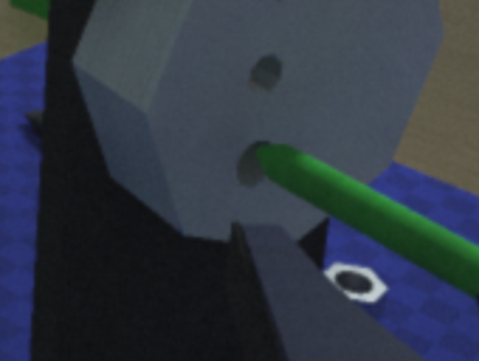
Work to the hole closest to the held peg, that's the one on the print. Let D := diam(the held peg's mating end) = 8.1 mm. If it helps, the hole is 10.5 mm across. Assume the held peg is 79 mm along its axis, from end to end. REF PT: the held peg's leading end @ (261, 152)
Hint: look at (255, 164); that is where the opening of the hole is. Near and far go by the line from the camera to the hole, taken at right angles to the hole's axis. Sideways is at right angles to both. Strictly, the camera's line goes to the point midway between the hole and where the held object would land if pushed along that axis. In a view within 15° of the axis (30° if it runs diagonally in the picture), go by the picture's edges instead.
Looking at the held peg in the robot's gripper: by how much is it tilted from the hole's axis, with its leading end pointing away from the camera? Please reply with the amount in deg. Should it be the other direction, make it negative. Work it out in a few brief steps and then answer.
If it were straight, the held peg would be seen about 52° from end-on
It's seen about 54° from end-on
Its tail end leans 54 - 52 = 2° farther from the camera, so its leading end points closer to the camera
Answer: -2

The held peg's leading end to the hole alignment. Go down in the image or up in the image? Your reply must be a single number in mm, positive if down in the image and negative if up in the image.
2.7

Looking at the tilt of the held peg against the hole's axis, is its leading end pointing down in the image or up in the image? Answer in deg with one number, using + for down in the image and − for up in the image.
3

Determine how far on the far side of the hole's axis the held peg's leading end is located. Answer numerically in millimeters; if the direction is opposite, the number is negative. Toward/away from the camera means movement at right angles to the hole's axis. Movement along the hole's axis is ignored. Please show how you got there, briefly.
Leading end at (261, 152), hole at (255, 164)
Gap along the axis ≈ 4.0 mm
Pushed straight in, it lands at (247, 143)
Its miss has a component of 18.2 px closer to the camera
Scale that way ≈ 3.13 px/mm
Offset = 18.2 / 3.13 = 5.8 mm
Answer: -5.8

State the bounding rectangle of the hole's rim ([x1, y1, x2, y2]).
[236, 141, 274, 187]

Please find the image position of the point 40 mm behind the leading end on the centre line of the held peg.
(430, 247)

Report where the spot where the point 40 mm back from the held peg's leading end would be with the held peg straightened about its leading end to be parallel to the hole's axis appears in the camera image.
(421, 257)

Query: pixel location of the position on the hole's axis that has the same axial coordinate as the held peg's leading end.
(269, 173)
